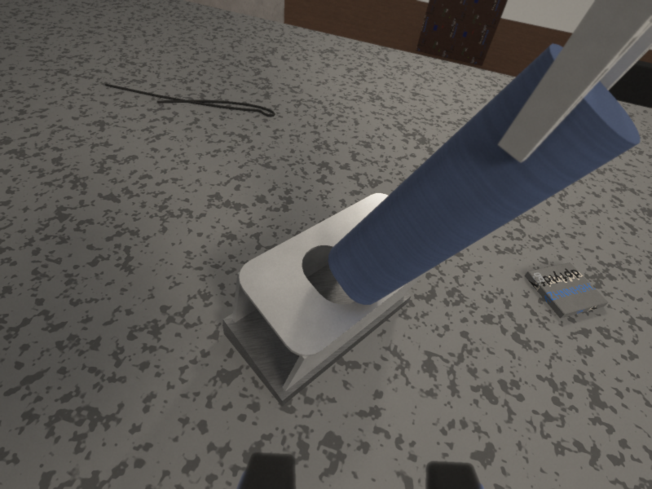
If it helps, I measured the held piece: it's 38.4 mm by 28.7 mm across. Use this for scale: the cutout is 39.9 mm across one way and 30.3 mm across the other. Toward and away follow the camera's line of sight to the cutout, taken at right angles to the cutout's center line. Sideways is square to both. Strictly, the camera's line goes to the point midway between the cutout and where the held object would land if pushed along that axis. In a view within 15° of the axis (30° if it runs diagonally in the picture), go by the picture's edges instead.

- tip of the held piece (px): (356, 272)
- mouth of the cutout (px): (333, 273)
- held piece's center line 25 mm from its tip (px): (382, 252)
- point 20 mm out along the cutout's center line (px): (343, 254)
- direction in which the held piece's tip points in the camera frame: [-0.47, 0.46, 0.75]
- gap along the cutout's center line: 7.5 mm
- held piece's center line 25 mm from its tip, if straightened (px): (371, 247)
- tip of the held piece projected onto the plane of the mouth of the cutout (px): (352, 279)
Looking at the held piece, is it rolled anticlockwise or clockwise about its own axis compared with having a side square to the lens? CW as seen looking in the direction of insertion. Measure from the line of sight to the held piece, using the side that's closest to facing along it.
clockwise
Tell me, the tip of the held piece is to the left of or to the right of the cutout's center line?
right
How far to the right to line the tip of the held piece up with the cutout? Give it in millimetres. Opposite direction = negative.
-10.7
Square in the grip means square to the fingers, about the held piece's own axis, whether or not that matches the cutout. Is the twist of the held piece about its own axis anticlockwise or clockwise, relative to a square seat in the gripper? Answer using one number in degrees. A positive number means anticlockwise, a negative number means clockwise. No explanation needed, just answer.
-0.7
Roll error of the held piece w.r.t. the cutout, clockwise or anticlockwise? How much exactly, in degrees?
0.5 deg anticlockwise
